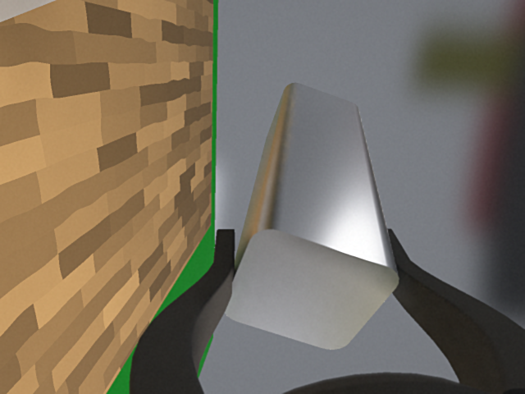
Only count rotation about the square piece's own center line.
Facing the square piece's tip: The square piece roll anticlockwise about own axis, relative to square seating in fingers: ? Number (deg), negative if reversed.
16

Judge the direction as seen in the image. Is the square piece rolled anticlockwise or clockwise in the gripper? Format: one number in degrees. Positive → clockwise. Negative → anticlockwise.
16

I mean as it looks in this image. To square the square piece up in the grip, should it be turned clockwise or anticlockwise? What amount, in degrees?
16° anticlockwise

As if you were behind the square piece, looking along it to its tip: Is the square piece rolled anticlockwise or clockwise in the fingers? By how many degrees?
16° clockwise
